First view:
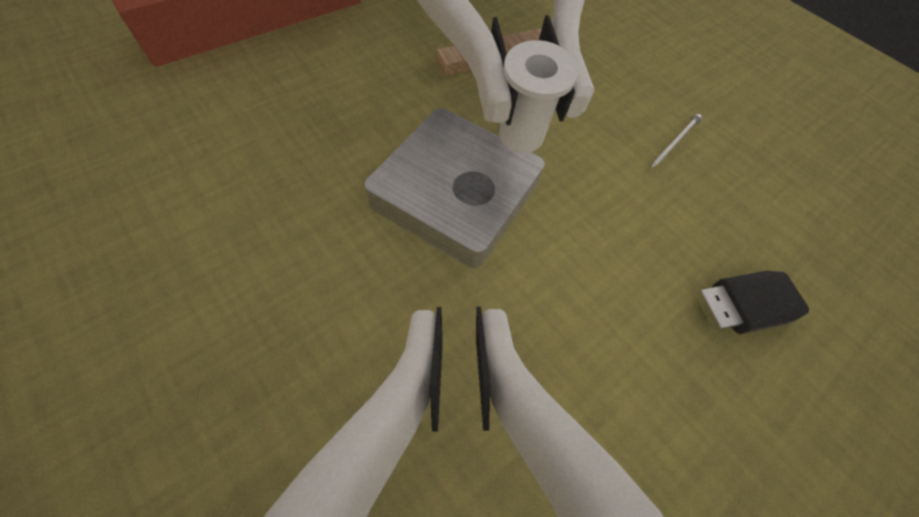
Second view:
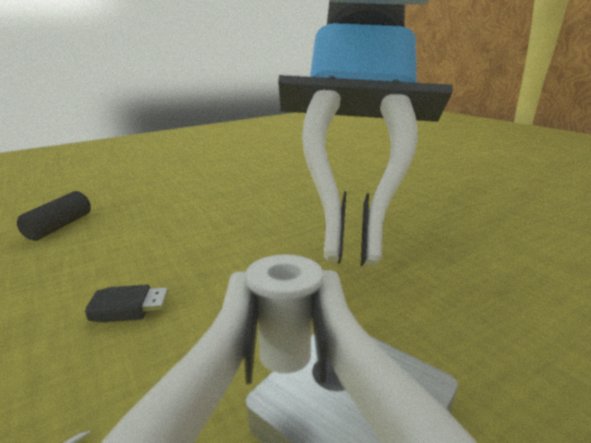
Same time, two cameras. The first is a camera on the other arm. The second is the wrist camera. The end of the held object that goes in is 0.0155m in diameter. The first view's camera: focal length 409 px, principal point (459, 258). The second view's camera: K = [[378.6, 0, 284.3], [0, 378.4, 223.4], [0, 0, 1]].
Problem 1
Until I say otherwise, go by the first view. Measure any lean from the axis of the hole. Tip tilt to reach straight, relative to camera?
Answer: 4° toward the camera.
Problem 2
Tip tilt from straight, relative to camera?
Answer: 4° away from the camera.
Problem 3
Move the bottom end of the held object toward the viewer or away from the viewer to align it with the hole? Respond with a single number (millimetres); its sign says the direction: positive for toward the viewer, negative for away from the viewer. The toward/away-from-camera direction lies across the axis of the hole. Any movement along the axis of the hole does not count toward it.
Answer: 13.6
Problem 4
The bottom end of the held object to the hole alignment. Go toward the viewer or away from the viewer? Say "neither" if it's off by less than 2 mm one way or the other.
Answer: Toward
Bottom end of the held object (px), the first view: (521, 134)
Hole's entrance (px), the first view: (473, 188)
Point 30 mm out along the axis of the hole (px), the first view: (483, 126)
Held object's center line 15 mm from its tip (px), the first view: (531, 102)
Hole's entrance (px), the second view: (335, 372)
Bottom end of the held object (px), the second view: (285, 354)
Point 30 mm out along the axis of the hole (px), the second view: (337, 301)
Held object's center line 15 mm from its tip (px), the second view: (284, 312)
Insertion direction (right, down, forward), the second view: [0.03, 0.90, 0.44]
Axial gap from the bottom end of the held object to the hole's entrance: 17.0 mm
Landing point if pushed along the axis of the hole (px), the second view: (287, 394)
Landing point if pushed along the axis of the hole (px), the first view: (512, 167)
